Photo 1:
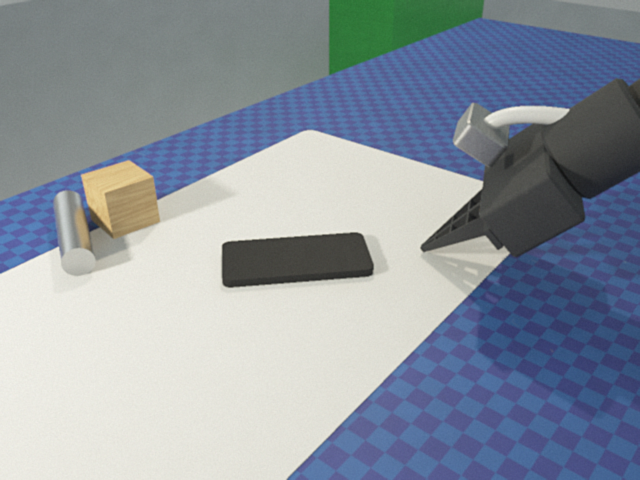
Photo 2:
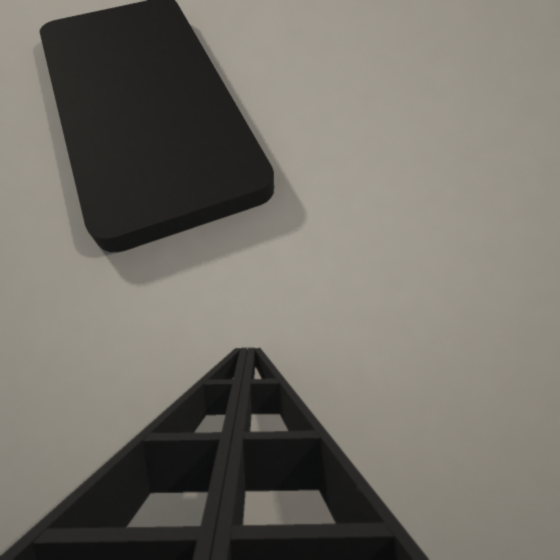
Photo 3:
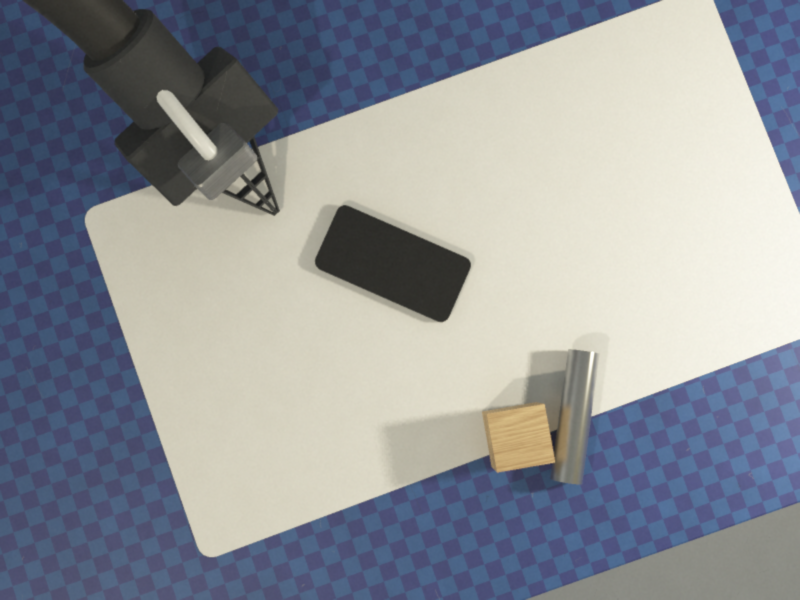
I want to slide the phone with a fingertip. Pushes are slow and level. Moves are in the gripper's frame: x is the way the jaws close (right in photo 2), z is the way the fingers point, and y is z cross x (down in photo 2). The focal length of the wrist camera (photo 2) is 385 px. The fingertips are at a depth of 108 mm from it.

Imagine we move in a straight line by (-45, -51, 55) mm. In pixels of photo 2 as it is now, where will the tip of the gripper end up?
(131, 162)

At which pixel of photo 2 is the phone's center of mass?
(143, 99)

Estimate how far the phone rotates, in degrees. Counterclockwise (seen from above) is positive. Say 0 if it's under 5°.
-8

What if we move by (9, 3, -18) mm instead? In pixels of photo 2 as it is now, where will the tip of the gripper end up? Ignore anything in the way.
(281, 403)

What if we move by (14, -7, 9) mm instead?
(296, 317)

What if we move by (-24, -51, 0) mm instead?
(140, 167)
